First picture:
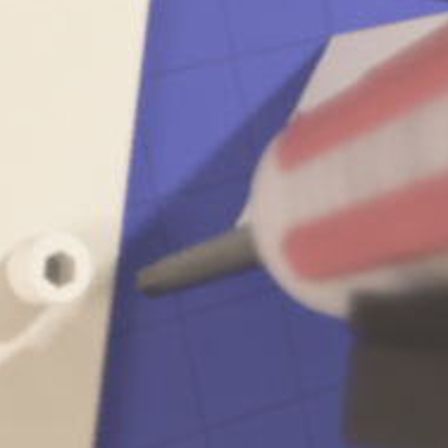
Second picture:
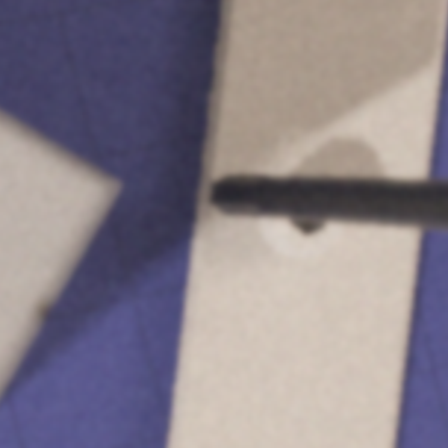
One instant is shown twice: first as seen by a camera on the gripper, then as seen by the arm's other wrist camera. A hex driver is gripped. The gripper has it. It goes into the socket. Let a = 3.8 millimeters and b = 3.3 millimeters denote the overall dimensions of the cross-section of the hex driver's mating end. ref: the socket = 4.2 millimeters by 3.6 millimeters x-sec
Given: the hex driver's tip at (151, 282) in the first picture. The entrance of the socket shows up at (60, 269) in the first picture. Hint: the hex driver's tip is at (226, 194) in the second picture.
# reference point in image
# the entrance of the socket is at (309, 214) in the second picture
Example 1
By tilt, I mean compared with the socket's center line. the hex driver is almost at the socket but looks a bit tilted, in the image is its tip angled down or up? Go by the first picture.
its tip is angled down.

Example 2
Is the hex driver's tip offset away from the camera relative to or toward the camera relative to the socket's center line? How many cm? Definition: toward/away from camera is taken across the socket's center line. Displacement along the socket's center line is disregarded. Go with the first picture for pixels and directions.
Away, 0.85 cm

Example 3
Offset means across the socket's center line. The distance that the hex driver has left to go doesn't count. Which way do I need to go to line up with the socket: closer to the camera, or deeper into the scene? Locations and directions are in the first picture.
Closer to the camera.

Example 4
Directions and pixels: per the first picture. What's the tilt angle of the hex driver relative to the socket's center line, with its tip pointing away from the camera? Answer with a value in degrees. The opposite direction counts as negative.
16

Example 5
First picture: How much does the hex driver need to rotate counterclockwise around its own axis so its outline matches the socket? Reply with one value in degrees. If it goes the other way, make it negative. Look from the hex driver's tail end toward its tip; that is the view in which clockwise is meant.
-2

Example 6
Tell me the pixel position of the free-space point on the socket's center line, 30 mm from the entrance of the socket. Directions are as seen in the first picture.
(194, 273)

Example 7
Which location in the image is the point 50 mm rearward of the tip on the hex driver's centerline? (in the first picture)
(279, 236)

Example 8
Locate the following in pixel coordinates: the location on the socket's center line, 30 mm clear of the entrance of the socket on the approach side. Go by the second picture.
(385, 188)

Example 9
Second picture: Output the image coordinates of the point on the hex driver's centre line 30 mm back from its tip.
(388, 202)

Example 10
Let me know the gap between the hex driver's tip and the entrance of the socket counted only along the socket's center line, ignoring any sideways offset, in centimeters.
0.46 cm

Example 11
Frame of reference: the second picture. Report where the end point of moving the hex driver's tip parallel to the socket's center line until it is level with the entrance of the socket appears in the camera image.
(218, 198)

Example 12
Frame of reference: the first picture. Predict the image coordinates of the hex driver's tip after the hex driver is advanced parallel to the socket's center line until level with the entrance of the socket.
(132, 281)

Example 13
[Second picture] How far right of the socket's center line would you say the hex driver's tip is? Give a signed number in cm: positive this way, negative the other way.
-0.85

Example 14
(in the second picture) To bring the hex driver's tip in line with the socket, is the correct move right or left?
Right
